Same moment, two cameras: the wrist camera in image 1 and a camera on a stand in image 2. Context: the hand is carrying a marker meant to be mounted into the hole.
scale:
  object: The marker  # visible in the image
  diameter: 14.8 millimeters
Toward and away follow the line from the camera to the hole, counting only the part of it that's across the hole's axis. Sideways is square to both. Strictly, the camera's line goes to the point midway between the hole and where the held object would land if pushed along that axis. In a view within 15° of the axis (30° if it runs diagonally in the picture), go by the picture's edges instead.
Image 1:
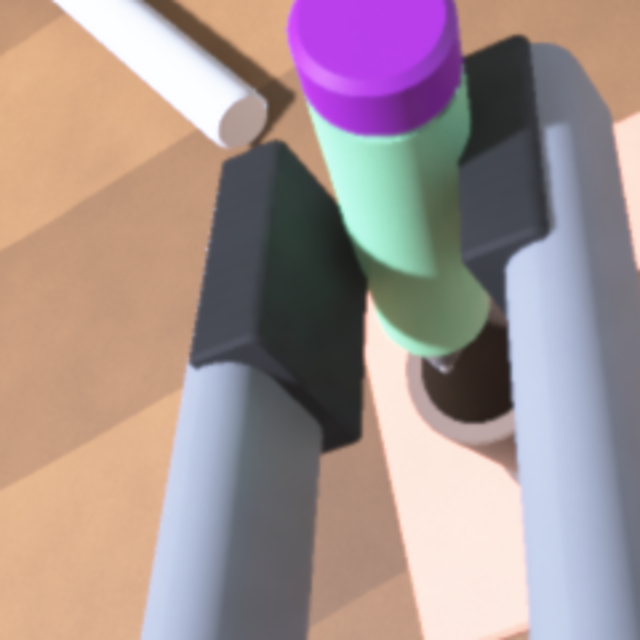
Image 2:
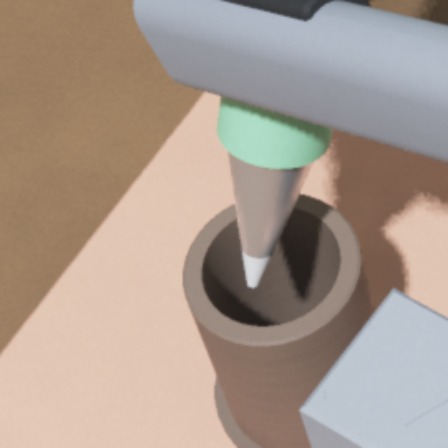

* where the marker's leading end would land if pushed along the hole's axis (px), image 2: (255, 291)
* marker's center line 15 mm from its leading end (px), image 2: (264, 198)
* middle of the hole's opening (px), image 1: (479, 356)
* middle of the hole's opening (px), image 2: (271, 265)
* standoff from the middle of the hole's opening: 2.1 mm
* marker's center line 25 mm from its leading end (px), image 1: (432, 303)
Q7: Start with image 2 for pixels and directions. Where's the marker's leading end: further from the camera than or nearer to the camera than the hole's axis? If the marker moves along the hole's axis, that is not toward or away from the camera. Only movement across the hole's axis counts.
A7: nearer
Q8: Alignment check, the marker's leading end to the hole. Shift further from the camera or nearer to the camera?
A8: further
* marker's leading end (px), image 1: (446, 367)
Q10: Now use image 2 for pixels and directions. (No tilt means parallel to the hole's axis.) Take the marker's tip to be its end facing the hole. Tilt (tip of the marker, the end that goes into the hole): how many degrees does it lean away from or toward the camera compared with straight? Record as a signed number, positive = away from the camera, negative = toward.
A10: -12.7°
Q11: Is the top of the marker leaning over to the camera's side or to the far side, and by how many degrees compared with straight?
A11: To the far side, 12.7 degrees.
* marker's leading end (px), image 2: (252, 283)
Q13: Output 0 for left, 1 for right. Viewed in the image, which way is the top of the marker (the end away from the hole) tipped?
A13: 1
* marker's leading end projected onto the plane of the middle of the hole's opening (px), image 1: (453, 370)
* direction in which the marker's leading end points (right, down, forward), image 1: [0.09, 0.52, 0.85]
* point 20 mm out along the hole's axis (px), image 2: (245, 184)
